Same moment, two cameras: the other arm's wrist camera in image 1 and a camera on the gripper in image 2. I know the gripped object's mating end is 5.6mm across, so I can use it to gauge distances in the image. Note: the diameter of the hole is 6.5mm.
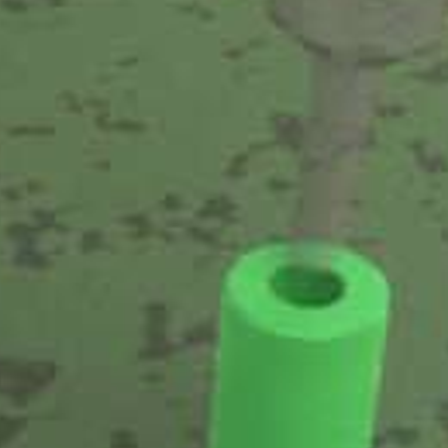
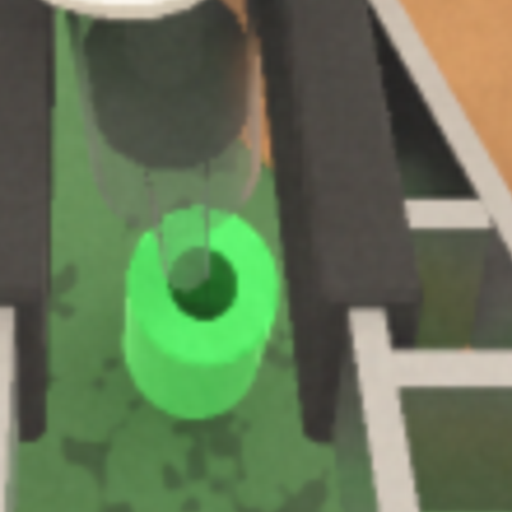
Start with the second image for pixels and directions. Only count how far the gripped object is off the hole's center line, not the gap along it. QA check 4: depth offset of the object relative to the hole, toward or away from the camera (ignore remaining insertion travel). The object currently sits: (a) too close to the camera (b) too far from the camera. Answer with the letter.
b

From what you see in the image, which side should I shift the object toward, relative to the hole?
The right

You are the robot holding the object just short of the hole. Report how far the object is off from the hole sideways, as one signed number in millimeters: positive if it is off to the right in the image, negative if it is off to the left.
-1.8 mm

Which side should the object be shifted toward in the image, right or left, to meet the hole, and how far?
Right, 1.8 mm

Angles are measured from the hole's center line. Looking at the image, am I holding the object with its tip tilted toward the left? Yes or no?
No

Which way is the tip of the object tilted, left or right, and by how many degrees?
Right, 6.4 degrees

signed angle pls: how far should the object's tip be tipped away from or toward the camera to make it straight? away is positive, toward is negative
+6.7°
